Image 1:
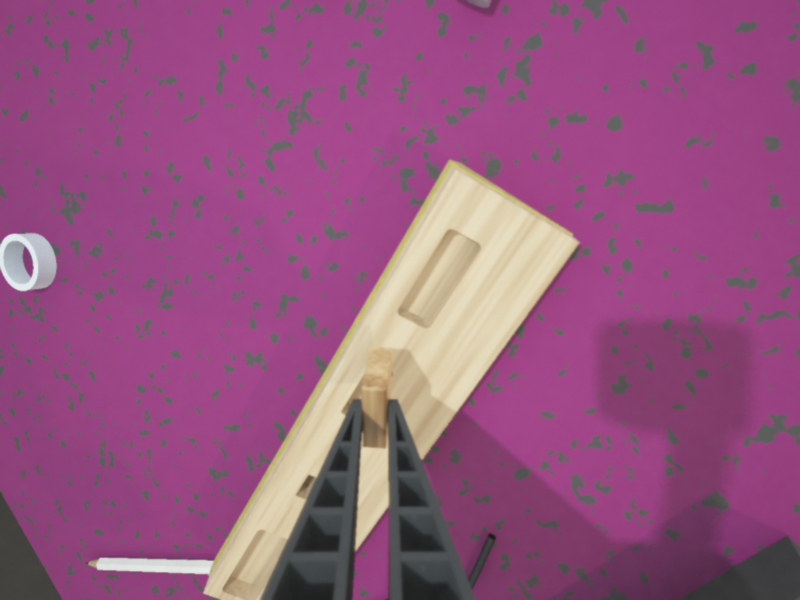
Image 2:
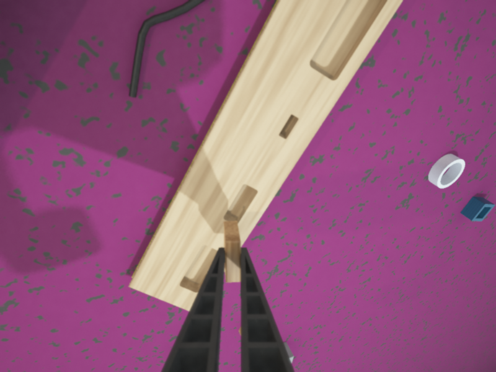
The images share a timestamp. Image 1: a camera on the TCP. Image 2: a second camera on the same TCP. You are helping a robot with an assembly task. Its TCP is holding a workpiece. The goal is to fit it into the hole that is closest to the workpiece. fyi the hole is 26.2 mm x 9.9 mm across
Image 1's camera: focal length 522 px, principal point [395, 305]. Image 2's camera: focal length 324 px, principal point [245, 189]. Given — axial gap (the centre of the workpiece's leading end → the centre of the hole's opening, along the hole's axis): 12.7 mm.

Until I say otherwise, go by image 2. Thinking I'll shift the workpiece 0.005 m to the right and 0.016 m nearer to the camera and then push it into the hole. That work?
Not yet. Tilt the workpiece's back end 4° to the left and 4° further from the camera, pivoting on its leading end. Roll it 29° clockwise, as seen from its back end. Then make that move, and slide it straight in.

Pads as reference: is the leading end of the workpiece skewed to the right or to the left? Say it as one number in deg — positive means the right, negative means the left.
-4

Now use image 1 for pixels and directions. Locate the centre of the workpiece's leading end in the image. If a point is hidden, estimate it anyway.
[380, 375]

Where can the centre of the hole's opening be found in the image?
[366, 393]

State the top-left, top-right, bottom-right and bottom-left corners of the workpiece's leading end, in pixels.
[371, 346], [390, 347], [390, 402], [371, 401]

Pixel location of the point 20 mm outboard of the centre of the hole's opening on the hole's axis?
[364, 424]

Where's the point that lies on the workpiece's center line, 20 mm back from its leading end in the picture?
[375, 411]

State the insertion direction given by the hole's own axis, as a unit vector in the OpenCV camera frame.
[-0.02, -0.40, 0.92]

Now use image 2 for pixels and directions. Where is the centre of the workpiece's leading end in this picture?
[230, 239]

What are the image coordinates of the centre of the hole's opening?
[240, 205]

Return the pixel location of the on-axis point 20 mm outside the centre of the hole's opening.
[240, 221]

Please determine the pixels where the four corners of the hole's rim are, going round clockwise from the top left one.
[243, 183], [258, 190], [236, 225], [222, 218]

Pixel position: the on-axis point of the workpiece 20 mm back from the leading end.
[232, 258]

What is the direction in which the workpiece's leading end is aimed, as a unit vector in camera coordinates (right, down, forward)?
[-0.10, -0.34, 0.94]

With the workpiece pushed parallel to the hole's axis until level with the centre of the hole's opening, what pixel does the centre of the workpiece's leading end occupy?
[231, 228]

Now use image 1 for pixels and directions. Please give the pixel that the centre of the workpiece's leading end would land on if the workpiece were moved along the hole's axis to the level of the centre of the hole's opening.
[381, 357]
